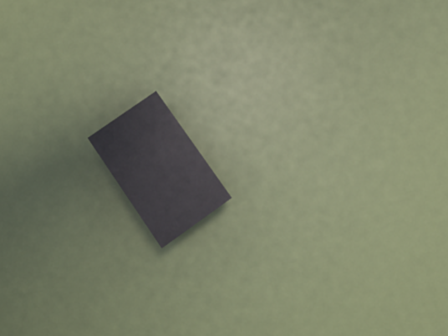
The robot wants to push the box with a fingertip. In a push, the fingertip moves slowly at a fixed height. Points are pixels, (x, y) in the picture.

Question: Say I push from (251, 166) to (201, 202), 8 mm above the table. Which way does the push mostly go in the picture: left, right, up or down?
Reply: left

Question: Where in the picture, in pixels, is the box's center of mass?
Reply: (162, 168)

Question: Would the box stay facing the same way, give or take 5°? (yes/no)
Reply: no
